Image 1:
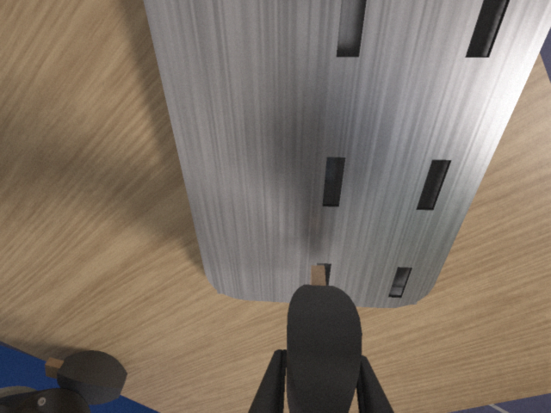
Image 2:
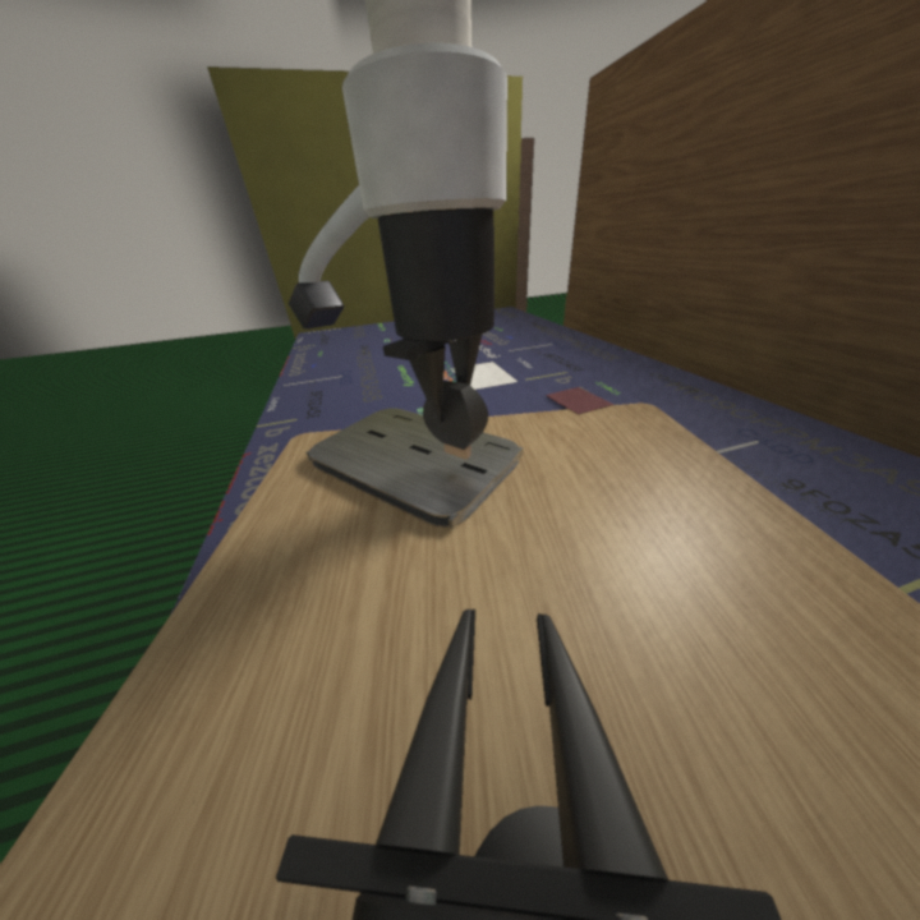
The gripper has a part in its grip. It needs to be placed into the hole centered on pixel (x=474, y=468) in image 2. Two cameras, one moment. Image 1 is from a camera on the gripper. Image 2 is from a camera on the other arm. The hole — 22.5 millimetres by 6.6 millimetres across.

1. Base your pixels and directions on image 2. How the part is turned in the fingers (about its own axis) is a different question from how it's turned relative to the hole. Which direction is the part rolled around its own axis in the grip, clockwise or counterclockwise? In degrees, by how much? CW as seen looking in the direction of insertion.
0 degrees
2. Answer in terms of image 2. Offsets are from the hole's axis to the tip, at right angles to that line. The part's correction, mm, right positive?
12 mm
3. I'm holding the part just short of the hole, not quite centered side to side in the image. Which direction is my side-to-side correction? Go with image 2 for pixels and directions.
Rightward.
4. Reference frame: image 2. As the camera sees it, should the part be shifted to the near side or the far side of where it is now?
the near side
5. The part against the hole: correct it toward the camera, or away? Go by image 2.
toward the camera
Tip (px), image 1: (316, 281)
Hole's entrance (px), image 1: (322, 279)
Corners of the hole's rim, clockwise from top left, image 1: (317, 262), (331, 263), (327, 293), (314, 293)
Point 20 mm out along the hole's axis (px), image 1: (324, 315)
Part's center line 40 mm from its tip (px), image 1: (319, 376)
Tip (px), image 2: (457, 454)
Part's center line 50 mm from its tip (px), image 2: (454, 394)
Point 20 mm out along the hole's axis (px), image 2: (473, 446)
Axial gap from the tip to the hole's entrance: 11 mm
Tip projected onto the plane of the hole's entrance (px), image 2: (458, 466)
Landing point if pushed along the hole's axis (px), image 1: (315, 261)
